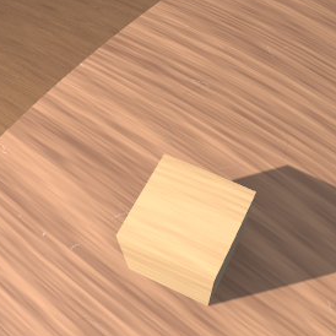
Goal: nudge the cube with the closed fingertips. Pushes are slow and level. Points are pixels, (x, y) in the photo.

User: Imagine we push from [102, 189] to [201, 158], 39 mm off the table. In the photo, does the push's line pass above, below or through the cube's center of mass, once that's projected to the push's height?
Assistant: Above it

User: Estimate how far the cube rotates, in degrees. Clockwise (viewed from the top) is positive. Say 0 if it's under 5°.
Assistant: 38
